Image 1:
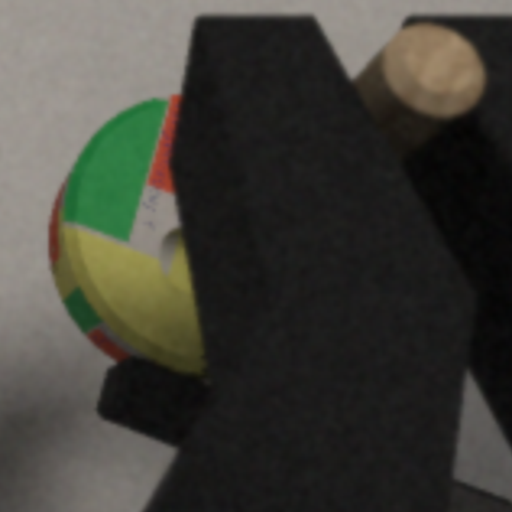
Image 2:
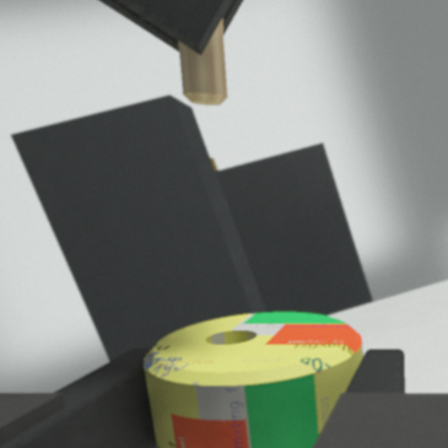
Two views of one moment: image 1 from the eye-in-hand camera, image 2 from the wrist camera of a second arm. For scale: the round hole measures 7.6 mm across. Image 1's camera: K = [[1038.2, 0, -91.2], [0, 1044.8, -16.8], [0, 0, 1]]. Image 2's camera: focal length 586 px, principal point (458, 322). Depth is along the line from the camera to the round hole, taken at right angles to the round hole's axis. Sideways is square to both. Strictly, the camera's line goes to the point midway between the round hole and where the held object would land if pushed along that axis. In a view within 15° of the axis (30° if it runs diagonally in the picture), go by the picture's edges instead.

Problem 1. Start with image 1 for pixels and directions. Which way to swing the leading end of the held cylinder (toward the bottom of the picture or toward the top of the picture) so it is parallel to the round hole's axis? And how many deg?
Up, 2°
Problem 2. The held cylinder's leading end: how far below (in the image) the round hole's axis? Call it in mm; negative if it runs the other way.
0
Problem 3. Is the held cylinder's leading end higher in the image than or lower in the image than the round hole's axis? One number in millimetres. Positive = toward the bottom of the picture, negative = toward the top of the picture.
0
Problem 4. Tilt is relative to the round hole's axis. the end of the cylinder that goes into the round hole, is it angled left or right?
right
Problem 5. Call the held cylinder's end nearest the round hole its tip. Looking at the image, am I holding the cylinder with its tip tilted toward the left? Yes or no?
No
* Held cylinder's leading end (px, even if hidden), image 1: (301, 187)
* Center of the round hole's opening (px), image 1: (192, 258)
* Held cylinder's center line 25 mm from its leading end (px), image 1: (419, 81)
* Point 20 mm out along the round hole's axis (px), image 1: (244, 223)
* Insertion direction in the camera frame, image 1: [0.00, 0.41, 0.91]
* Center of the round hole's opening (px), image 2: (231, 337)
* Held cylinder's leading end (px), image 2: (206, 103)
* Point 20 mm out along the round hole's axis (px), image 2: (216, 207)
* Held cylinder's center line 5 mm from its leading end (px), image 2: (203, 65)
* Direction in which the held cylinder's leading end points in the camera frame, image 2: [-0.02, 0.97, 0.23]
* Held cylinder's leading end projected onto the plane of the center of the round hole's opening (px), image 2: (233, 338)
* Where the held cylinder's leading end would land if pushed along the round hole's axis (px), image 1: (197, 256)
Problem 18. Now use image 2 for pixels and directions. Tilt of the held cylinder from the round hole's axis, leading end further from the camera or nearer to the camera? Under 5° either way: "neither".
neither
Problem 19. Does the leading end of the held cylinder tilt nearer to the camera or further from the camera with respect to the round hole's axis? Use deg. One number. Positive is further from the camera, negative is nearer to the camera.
-3
